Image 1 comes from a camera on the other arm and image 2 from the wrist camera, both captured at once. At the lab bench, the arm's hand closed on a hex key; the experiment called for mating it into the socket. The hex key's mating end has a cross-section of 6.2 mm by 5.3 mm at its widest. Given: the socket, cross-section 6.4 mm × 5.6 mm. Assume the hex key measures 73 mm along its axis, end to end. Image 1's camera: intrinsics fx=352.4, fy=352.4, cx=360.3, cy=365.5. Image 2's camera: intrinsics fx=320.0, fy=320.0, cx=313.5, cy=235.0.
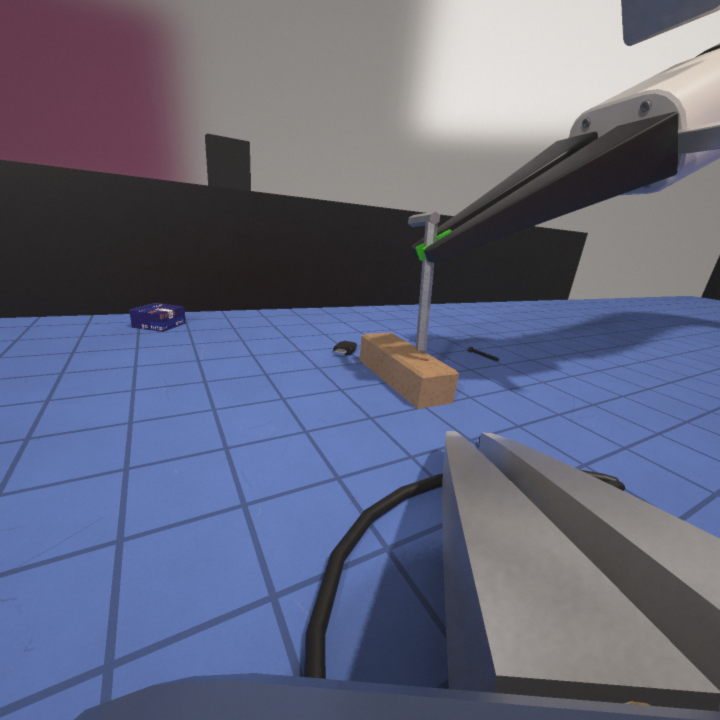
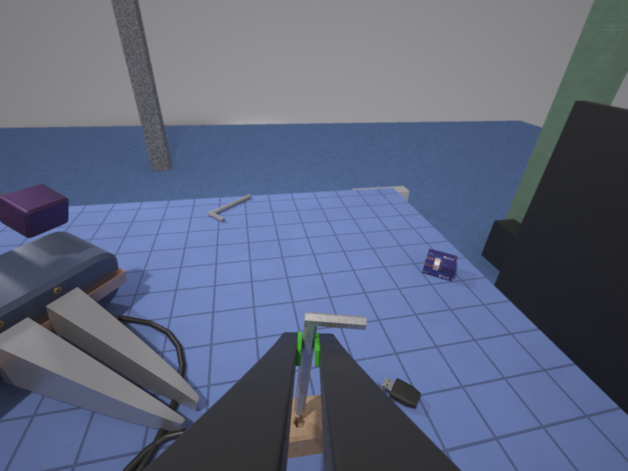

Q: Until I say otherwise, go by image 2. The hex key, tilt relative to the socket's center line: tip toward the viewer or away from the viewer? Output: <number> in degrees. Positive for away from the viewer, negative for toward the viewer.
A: -2
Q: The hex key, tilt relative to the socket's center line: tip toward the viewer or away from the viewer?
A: toward
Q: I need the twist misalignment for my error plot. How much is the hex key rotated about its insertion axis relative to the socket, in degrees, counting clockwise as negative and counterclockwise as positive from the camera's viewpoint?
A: -9°
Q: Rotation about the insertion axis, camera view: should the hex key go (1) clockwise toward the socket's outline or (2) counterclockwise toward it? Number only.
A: 2
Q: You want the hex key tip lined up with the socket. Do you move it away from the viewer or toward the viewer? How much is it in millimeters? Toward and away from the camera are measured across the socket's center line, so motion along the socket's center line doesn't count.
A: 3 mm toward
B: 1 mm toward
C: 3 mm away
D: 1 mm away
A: A
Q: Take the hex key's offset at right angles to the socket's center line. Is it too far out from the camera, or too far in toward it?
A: Too far out from the camera, 3 mm.
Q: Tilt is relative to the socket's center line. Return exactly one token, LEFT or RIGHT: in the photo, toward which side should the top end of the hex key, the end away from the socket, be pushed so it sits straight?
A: LEFT
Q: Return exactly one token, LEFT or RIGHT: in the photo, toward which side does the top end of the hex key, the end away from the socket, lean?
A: RIGHT
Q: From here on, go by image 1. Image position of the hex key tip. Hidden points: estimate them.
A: (420, 349)
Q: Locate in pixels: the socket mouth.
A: (423, 358)
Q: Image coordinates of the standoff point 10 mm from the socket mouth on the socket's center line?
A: (426, 342)
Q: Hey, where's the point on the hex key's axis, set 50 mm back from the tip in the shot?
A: (428, 258)
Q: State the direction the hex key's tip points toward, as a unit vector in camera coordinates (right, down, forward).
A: [-0.03, 0.95, 0.32]
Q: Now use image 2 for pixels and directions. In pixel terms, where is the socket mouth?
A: (299, 421)
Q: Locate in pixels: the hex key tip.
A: (299, 410)
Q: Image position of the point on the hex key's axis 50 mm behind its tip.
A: (307, 349)
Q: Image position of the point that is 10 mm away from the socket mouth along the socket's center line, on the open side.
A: (299, 411)
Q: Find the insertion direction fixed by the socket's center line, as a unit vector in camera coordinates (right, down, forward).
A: [-0.04, 0.84, 0.53]
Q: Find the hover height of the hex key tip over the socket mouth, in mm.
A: 6 mm
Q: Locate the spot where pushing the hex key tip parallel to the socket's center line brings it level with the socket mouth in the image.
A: (299, 416)
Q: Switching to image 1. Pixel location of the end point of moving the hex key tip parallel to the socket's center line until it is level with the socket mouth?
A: (419, 359)
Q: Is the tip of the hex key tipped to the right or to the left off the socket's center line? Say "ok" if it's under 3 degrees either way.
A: right
